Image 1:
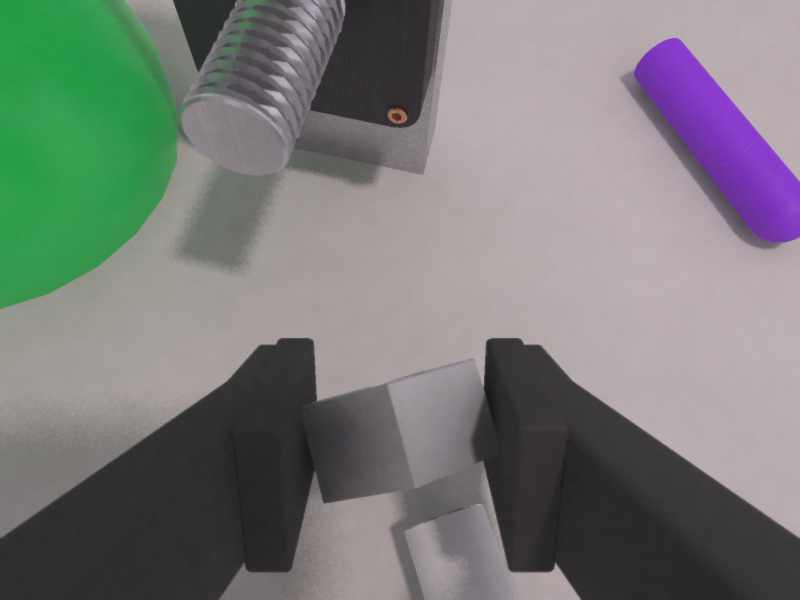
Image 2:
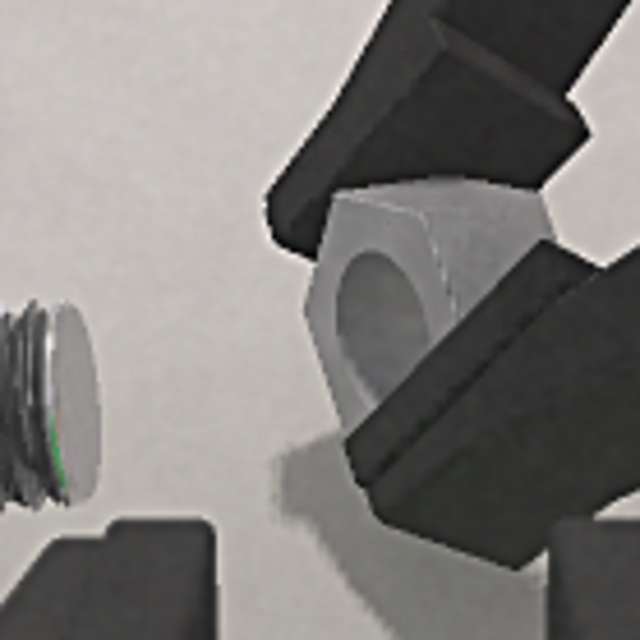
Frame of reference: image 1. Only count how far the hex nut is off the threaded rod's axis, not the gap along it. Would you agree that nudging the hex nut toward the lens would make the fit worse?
No

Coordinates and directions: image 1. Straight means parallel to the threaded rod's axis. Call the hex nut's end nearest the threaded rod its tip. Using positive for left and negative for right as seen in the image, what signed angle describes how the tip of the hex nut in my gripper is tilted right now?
32.1°

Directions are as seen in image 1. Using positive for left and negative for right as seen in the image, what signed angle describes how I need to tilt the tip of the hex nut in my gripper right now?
-32.1°

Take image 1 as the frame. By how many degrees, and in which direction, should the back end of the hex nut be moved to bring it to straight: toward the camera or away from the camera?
11.9°, toward the camera

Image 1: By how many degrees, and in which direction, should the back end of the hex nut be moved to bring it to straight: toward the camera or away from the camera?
11.9°, toward the camera

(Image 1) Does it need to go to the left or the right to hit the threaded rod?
left
